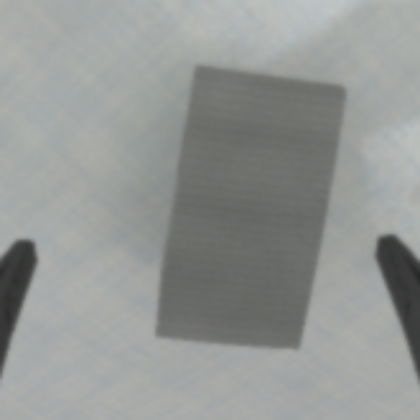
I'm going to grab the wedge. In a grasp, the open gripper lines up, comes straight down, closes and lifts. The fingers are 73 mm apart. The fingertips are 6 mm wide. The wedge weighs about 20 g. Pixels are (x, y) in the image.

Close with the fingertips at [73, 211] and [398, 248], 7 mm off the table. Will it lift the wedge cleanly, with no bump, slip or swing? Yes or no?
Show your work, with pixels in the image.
Way in: clear.
The fingers overlap it by 10 mm from their tips.
Width at the pads: 30 mm
Once gripped, the pads press on it head-on.
Weight: about 20 g
Center of mass: [242, 233], 1 mm horizontally from the middle of where it's gripped
The pads can hold that.
Answer: Yes
